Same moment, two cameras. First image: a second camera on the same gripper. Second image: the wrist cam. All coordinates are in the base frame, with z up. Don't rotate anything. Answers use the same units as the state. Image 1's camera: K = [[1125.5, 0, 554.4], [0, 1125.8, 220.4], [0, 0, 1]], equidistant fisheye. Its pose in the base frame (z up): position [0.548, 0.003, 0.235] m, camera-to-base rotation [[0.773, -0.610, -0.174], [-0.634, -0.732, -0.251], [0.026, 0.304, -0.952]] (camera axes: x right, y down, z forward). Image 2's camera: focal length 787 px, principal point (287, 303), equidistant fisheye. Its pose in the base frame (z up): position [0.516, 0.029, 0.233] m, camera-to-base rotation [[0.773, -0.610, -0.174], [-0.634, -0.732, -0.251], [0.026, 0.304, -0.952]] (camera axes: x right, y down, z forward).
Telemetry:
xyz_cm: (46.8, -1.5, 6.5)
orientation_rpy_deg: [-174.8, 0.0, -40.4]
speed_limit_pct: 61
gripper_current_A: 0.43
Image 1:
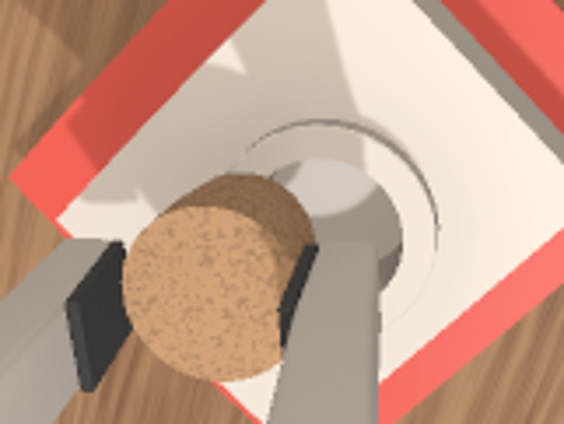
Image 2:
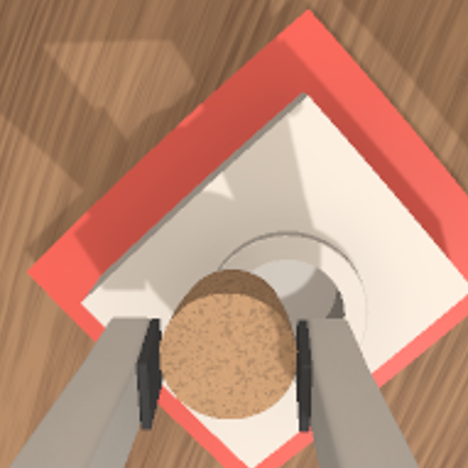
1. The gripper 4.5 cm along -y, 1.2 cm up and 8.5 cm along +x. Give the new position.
(55.3, -6.0, 7.7)
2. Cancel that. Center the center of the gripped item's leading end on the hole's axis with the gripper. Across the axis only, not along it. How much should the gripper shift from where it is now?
(1.0, -0.9, 0.0)
